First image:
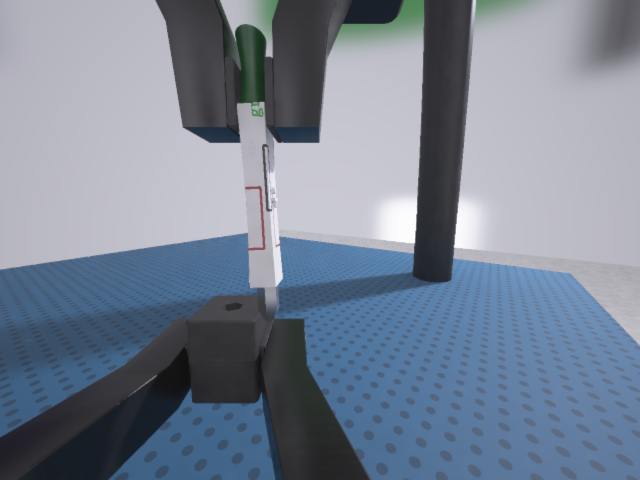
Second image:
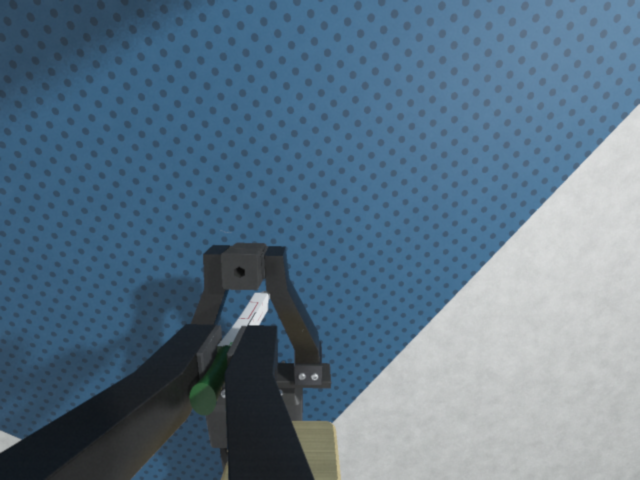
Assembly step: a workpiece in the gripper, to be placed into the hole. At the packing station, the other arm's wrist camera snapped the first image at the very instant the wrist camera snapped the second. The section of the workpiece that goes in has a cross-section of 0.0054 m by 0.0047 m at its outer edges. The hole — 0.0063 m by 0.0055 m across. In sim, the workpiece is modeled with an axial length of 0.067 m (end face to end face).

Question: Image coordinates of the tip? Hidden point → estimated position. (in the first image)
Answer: [269, 319]
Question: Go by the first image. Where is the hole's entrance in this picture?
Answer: [232, 306]
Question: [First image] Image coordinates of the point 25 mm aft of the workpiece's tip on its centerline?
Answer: [263, 221]
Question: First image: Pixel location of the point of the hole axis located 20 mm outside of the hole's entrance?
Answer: [229, 240]
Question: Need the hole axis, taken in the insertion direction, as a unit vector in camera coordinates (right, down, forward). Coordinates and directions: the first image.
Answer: [0.00, 0.99, 0.13]
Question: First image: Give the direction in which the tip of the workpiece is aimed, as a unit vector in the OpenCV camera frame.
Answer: [0.04, 0.99, 0.10]
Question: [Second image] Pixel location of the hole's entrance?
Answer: [239, 272]
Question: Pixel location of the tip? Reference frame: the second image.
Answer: [266, 293]
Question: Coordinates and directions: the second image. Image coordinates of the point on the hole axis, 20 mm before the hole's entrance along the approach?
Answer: [225, 288]
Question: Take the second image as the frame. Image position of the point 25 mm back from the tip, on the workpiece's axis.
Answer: [251, 317]
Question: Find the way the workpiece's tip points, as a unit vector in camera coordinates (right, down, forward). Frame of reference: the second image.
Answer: [0.03, -0.19, 0.98]
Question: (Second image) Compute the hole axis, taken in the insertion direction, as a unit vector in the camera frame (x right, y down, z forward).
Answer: [-0.02, -0.22, 0.97]
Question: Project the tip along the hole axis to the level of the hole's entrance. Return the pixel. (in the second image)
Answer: [266, 292]
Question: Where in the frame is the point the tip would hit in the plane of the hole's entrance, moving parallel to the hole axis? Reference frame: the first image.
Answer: [269, 323]
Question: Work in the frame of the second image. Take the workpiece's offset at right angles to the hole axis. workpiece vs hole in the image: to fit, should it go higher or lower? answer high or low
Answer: high
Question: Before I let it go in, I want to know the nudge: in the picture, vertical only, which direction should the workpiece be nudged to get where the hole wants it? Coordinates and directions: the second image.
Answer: Up
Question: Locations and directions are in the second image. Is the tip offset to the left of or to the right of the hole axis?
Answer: right
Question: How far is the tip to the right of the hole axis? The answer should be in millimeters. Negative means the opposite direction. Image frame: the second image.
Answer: 13.0
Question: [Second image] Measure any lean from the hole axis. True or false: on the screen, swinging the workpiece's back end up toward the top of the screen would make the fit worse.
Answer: True
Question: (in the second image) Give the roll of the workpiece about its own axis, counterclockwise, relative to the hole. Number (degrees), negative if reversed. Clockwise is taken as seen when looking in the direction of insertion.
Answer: -2
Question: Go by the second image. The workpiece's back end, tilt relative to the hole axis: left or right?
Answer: left
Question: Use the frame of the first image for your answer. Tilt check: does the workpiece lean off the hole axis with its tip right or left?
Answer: right
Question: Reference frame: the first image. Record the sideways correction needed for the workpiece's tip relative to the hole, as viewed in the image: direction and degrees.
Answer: Left, 2°
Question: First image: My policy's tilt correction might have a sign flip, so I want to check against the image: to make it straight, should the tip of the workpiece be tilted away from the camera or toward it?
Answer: The tip should be tilted away from the camera.
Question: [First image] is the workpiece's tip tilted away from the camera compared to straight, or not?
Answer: no
